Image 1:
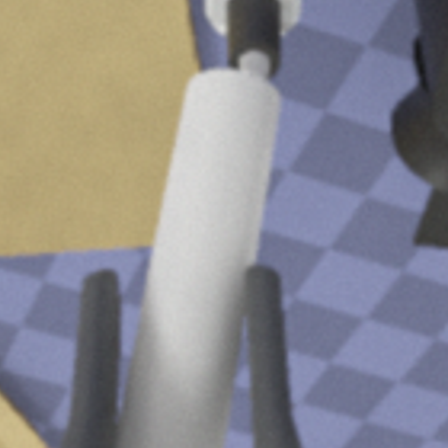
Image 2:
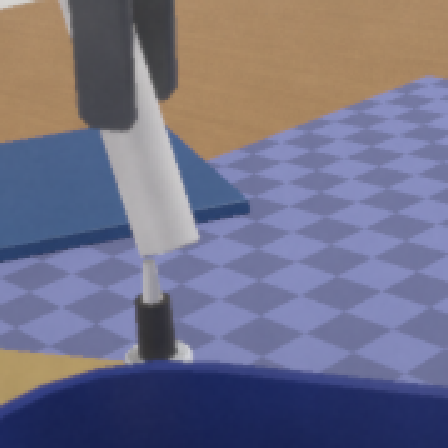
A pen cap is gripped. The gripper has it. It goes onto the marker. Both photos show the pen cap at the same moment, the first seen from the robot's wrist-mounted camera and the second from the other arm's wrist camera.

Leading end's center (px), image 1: (234, 92)
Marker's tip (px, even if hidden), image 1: (254, 102)
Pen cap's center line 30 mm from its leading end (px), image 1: (184, 360)
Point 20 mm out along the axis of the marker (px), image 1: (256, 238)
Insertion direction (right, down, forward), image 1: [0.06, -0.64, 0.76]
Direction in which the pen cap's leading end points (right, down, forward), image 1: [0.19, -0.84, 0.50]
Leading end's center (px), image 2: (169, 248)
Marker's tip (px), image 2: (148, 261)
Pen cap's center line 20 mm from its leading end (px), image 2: (133, 130)
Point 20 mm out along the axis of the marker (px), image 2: (136, 145)
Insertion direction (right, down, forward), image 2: [0.09, 0.89, 0.44]
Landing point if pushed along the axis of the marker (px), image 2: (170, 258)
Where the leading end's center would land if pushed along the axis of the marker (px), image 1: (234, 81)

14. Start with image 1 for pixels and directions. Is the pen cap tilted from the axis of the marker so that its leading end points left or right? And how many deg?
Right, 9°

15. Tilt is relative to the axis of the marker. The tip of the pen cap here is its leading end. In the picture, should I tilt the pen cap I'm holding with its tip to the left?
Yes

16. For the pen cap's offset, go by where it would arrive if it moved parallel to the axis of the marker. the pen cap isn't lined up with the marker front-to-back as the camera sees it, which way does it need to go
back, away from the camera

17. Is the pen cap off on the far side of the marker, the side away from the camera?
No

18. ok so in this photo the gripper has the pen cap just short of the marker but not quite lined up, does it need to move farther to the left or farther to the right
farther to the right

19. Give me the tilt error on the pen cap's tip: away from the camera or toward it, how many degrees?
Toward the camera, 19°

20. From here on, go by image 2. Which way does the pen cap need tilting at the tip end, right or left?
Left

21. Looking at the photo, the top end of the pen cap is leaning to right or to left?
left
